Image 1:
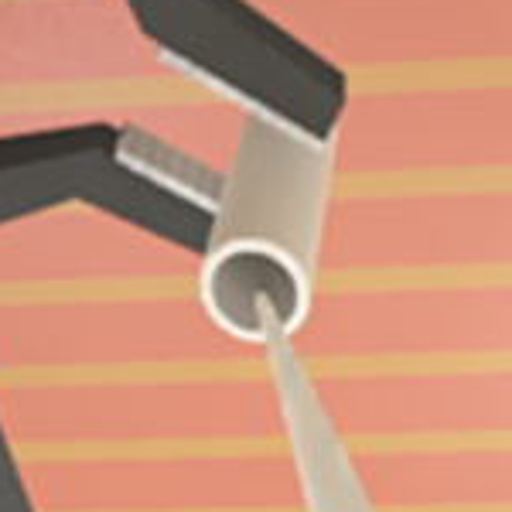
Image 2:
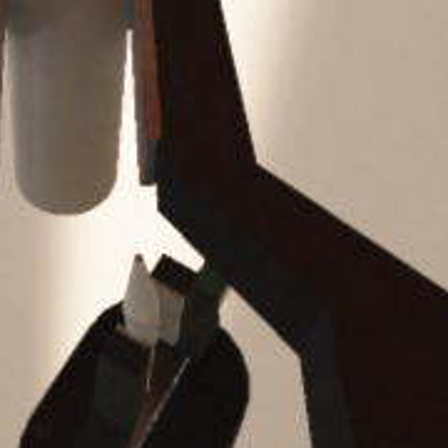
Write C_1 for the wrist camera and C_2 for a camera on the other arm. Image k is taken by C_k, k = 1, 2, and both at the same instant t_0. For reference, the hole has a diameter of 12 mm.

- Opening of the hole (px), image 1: (254, 292)
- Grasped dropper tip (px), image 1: (260, 298)
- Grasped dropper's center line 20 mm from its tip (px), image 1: (298, 399)
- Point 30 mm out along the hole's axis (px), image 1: (228, 415)
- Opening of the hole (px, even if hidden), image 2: (66, 171)
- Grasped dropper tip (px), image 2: (138, 258)
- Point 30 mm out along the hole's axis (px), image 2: (65, 270)
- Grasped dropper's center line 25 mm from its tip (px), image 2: (140, 283)
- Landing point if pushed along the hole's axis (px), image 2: (147, 183)
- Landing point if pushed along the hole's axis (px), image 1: (278, 213)
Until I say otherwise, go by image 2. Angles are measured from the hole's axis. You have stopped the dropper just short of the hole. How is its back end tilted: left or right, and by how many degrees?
Right, 3.2°
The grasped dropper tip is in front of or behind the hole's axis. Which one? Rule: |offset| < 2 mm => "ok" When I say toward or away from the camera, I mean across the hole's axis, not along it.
ok
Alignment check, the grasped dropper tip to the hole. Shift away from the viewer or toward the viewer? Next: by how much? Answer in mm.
1.0 mm away
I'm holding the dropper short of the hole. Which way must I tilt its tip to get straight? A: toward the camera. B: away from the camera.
B
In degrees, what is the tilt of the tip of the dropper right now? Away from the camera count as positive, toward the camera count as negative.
-17.7°
